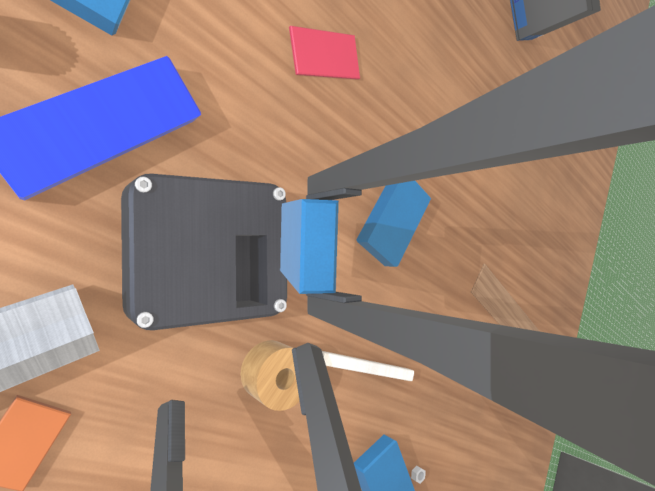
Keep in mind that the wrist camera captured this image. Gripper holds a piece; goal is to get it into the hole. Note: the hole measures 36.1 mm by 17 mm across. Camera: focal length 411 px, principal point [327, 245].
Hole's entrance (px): [251, 270]
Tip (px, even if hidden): [293, 237]
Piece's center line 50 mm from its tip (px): [313, 244]
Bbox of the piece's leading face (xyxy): [282, 206, 305, 267]
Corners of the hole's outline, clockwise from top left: [235, 234], [266, 235], [267, 304], [236, 308]
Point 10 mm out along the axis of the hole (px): [260, 271]
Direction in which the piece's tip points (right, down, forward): [-0.22, -0.07, 0.97]
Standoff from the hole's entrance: 21.7 mm
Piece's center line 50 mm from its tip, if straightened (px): [359, 235]
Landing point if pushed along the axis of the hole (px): [273, 238]
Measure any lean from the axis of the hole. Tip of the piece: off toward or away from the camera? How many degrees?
Away, 21°
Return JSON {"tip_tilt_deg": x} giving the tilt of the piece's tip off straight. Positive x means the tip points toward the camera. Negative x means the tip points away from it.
{"tip_tilt_deg": -21}
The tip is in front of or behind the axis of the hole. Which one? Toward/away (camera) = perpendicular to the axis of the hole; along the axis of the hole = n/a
Behind
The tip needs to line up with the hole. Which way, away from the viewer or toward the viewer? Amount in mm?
Toward, 11.0 mm
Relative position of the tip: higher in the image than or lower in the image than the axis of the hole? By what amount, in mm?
Higher, 17.1 mm
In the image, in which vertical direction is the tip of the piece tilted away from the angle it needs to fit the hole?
Up
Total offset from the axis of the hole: 20.4 mm
